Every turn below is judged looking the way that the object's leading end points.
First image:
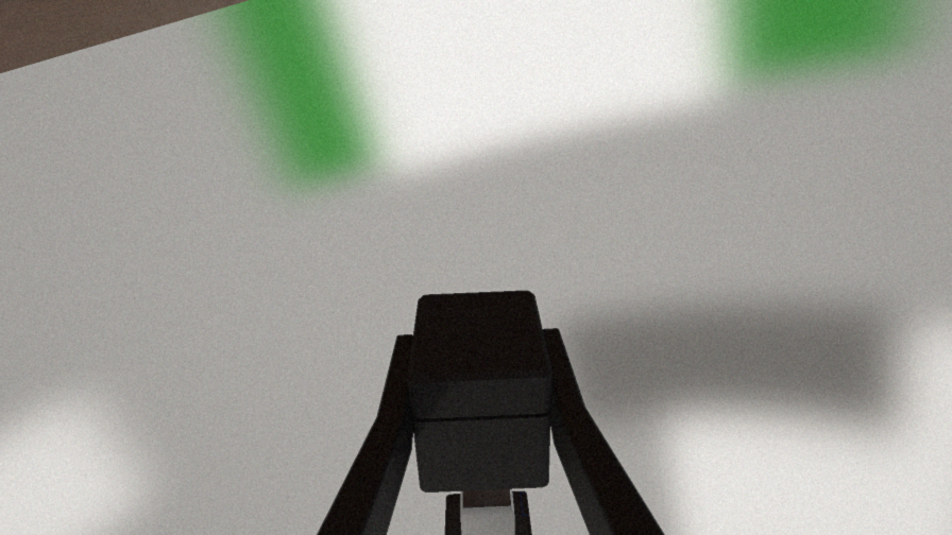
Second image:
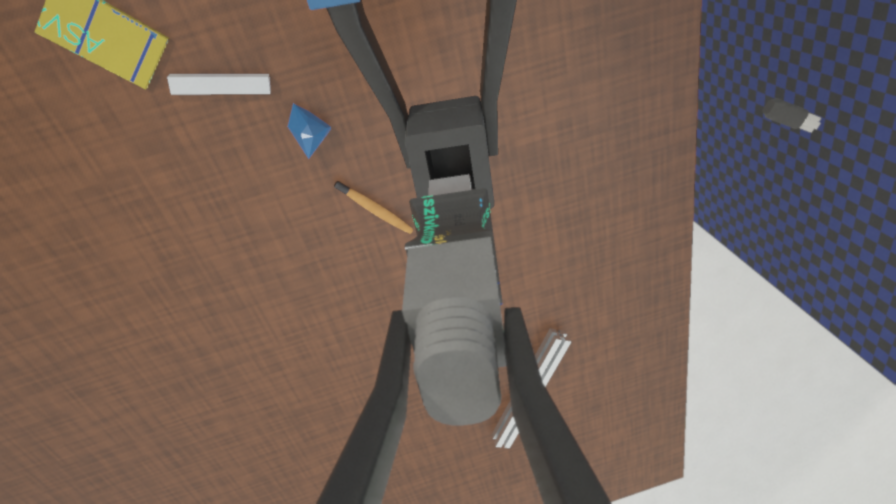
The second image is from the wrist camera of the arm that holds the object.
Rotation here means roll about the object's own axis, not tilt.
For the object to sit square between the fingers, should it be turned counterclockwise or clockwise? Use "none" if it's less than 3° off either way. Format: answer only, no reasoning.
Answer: clockwise
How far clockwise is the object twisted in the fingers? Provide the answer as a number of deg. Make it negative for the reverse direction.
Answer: -7.5
